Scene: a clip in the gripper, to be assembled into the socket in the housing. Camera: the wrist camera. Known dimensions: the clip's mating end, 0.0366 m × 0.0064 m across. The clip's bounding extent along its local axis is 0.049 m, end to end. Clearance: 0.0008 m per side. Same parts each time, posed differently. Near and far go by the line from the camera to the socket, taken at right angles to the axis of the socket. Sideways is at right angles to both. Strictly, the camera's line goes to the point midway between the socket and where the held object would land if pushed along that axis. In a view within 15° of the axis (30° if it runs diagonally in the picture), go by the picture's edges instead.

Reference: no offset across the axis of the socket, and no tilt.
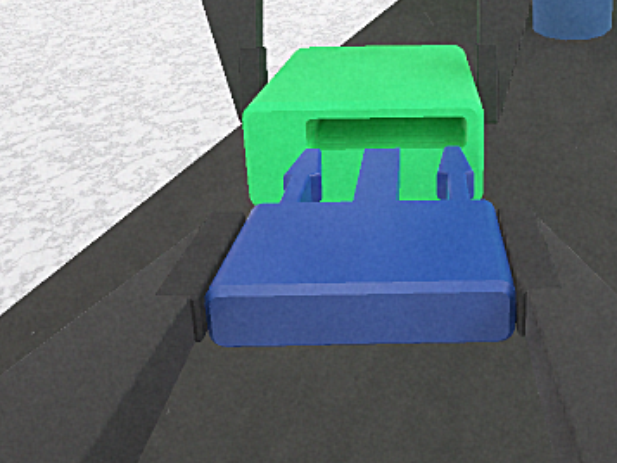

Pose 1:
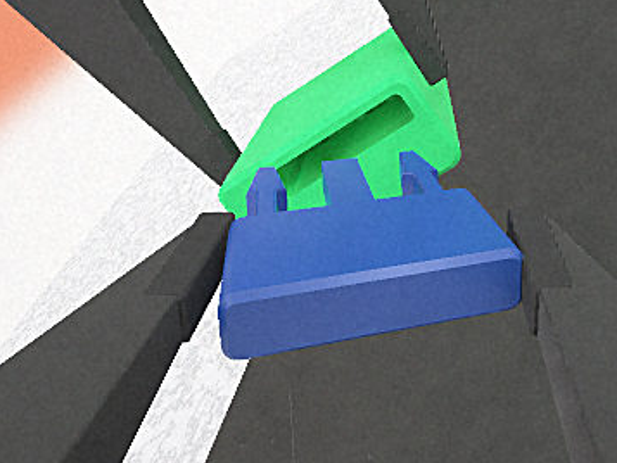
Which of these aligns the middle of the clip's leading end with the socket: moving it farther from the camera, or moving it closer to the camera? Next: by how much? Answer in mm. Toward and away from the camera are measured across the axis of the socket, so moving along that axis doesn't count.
farther, 2.5 mm
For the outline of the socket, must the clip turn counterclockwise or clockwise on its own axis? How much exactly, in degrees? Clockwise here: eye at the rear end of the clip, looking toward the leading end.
counterclockwise, 33°
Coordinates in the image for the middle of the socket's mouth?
(341, 146)
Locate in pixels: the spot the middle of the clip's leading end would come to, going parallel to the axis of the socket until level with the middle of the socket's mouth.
(348, 138)
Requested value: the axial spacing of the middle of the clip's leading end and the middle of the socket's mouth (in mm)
18.3 mm

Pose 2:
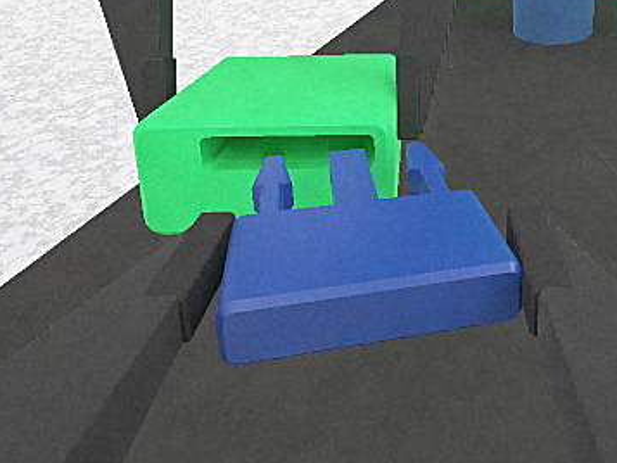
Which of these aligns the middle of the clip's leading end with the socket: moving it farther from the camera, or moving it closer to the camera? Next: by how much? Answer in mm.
farther, 5.6 mm
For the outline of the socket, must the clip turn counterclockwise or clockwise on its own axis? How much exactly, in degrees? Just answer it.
0°
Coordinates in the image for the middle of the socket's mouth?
(287, 152)
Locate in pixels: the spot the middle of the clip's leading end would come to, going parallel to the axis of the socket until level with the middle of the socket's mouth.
(350, 151)
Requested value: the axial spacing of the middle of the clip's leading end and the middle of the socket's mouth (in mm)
6.4 mm
